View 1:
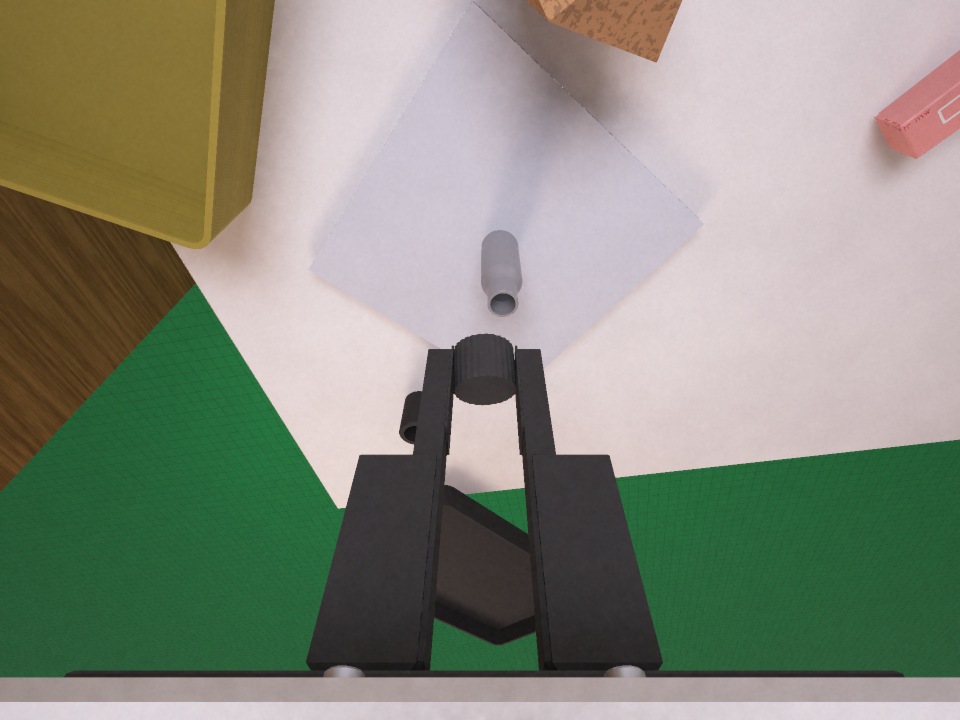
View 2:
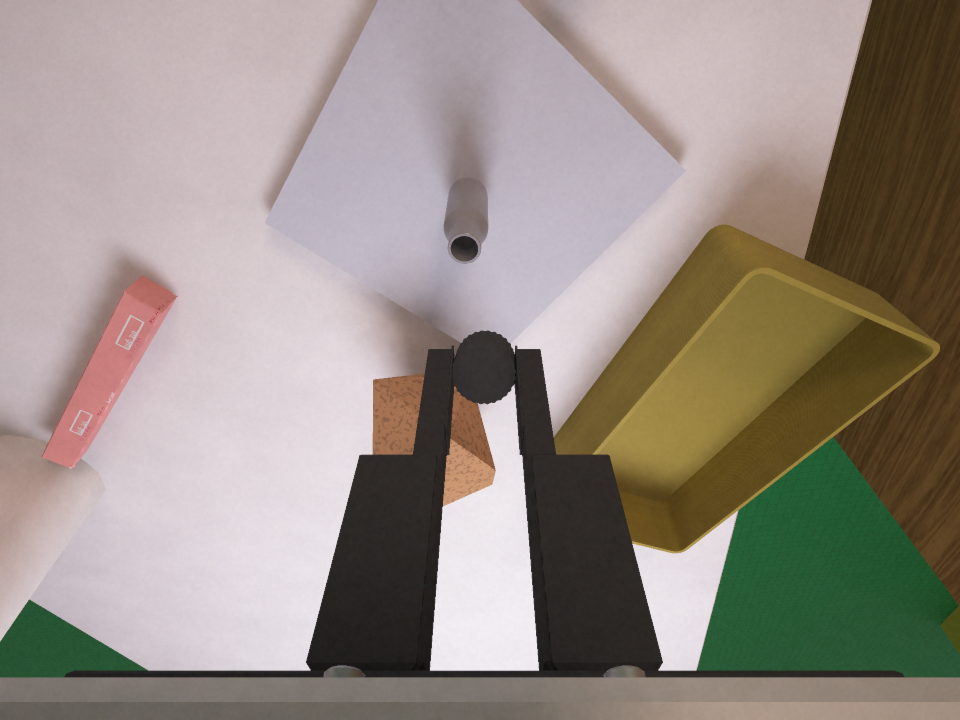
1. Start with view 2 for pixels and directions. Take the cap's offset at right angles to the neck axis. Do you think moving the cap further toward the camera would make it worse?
No
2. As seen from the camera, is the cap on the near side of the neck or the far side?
far
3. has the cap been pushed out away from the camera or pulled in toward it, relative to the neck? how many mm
pushed out away from the camera, 12.2 mm
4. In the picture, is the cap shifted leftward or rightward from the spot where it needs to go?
It's shifted rightward.
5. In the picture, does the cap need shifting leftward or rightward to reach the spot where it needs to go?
It needs shifting leftward.
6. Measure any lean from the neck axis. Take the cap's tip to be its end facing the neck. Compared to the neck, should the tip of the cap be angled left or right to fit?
Left.
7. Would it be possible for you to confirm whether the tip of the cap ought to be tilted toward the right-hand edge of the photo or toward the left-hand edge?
It ought to be tilted toward the left-hand edge.
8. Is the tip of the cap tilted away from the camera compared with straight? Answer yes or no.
yes
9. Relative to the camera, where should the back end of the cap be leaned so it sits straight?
Away from the camera
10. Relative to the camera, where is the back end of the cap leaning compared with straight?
Toward the camera
